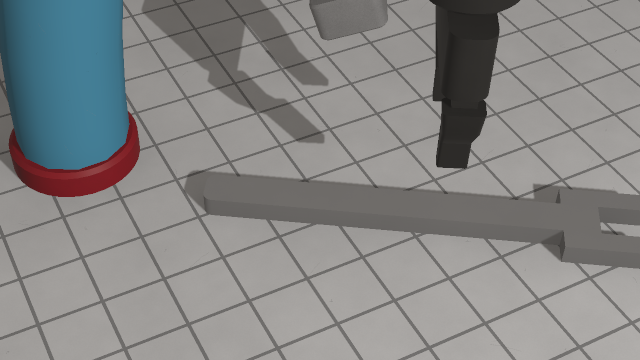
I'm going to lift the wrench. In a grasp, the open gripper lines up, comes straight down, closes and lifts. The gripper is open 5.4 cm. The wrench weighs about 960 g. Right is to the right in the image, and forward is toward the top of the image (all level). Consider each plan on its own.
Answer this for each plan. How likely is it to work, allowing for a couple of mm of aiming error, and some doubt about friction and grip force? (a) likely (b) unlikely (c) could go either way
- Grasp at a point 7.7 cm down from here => a
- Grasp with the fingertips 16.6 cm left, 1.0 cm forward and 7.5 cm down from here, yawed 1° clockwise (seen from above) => b
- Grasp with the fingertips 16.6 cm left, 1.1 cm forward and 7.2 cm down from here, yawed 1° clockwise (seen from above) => b
